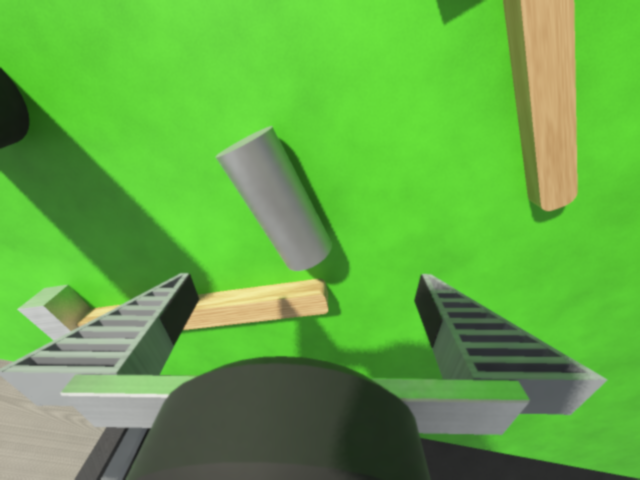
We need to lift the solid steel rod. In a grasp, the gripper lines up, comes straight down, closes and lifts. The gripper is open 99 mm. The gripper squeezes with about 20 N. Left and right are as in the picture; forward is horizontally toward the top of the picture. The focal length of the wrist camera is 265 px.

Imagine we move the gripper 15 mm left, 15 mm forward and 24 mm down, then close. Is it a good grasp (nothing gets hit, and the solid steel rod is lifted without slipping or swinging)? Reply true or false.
false

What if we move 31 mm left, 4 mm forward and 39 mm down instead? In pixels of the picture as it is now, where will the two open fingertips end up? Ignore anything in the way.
[168, 232] and [343, 232]
